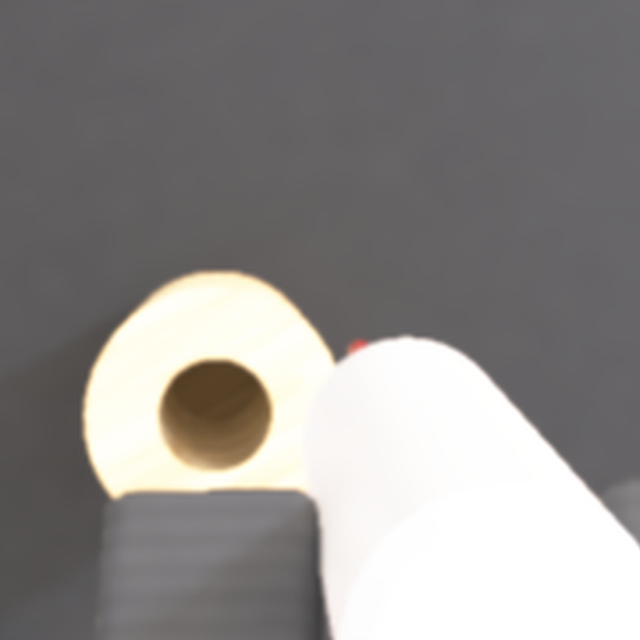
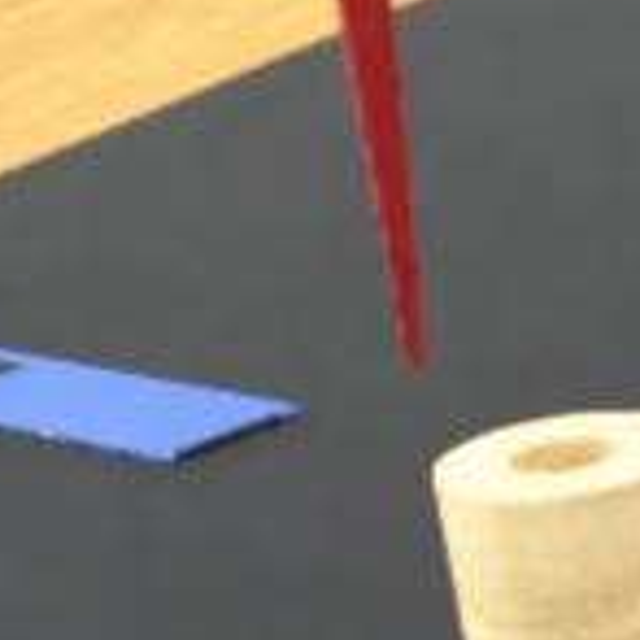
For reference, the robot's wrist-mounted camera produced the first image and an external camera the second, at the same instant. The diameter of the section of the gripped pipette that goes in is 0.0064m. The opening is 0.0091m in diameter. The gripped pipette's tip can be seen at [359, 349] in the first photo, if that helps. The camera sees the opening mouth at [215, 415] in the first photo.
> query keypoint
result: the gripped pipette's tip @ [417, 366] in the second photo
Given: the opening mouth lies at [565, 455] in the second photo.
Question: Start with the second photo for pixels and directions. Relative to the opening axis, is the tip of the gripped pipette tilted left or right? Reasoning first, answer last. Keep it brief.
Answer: Tip at [417, 366]
20 mm back along its center line: [380, 116]
If it were straight, that would be at [368, 118]
The difference has a component of 12.2 px right
At about 13.51 px/mm, that's 12.2 / 13.51 = 0.9 mm
Its tail end leans asin(0.9 / 20) = 3° that way, so its tip points left
Final answer: left

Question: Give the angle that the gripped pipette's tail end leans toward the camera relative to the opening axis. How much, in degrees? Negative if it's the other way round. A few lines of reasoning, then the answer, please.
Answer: Tip at [417, 366]
20 mm back along its center line: [380, 116]
If it were straight, that would be at [368, 118]
The difference has a component of 0.9 px away from the camera
At about 3.08 px/mm, that's 0.9 / 3.08 = 0.3 mm
Its tail end leans asin(0.3 / 20) = 1° that way, so its tip points toward the camera
Final answer: -1

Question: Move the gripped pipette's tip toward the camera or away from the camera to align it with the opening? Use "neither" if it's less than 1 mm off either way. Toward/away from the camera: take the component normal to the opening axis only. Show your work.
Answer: Tip at [417, 366], opening at [565, 455]
Gap along the axis ≈ 6.8 mm
Pushed straight in, it lands at [433, 448]
Its miss has a component of 27.7 px away from the camera
Scale that way ≈ 3.81 px/mm
Offset = 27.7 / 3.81 = 7.3 mm
Final answer: toward
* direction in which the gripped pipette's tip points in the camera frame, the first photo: [-0.14, 0.01, 0.99]
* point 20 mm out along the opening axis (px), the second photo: [519, 207]
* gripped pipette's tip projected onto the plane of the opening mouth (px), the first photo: [354, 345]

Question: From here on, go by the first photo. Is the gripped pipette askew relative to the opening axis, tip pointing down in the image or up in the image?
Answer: up

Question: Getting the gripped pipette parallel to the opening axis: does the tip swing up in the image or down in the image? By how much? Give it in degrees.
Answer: 3° down
